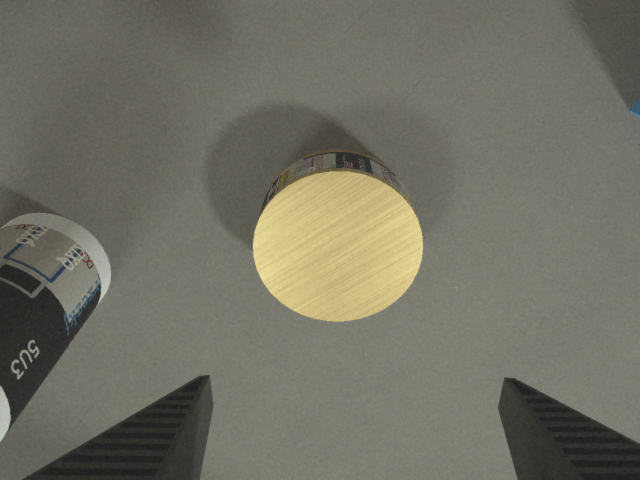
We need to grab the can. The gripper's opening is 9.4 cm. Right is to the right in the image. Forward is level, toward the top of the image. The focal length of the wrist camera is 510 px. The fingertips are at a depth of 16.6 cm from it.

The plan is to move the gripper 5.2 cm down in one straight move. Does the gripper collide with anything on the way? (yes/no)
no

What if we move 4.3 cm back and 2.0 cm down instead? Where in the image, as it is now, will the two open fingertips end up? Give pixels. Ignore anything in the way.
(232, 436) and (468, 438)

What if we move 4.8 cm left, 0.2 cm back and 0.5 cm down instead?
(74, 383) and (352, 385)
